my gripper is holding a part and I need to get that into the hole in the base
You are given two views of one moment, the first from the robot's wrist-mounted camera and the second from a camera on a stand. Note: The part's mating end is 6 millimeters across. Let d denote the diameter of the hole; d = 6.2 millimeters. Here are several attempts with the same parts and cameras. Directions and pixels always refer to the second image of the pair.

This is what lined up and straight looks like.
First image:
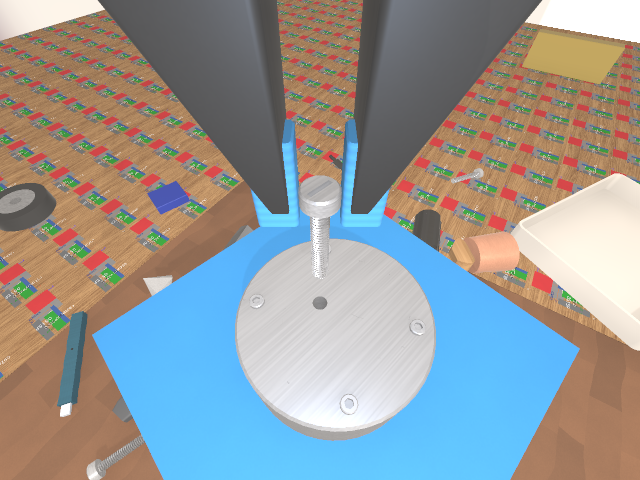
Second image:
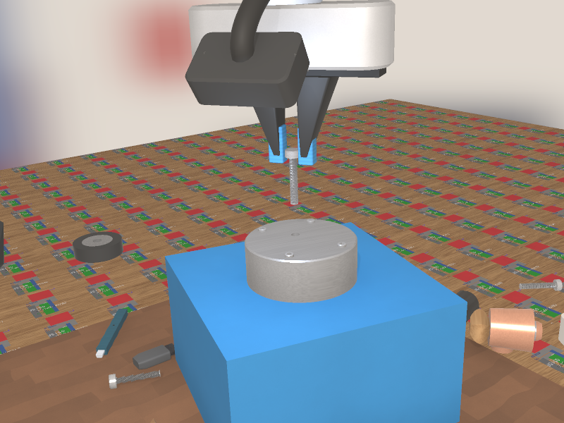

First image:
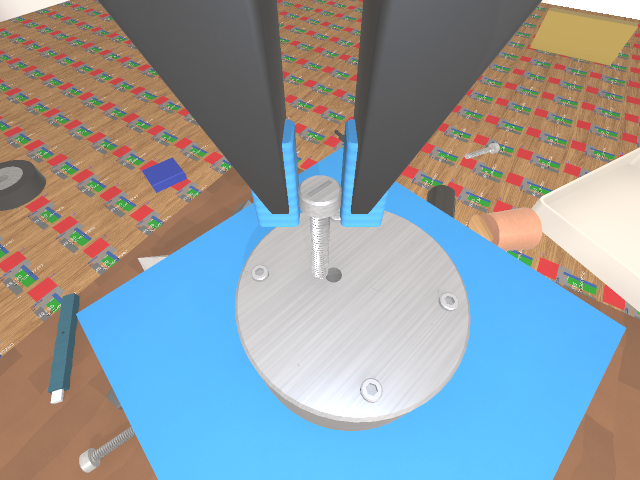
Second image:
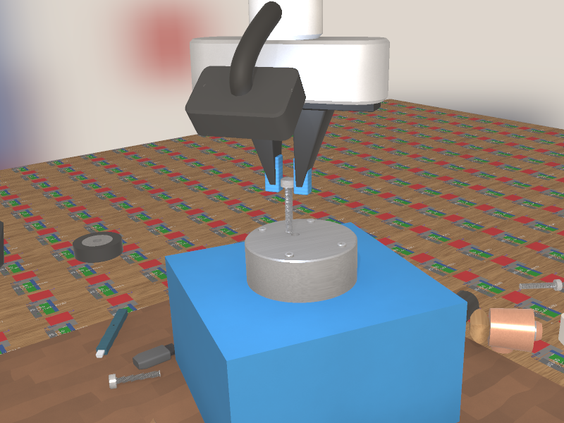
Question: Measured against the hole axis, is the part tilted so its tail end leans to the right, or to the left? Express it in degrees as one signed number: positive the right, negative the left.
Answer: 1
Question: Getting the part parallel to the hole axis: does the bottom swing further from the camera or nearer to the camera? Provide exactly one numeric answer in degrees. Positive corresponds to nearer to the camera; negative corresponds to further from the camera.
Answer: -2
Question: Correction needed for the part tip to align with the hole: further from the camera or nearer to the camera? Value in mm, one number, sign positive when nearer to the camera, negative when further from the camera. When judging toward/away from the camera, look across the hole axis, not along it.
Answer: 1.9
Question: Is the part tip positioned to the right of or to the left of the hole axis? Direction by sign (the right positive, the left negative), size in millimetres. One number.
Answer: -4.5
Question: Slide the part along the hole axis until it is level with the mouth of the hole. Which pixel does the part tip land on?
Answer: (289, 233)
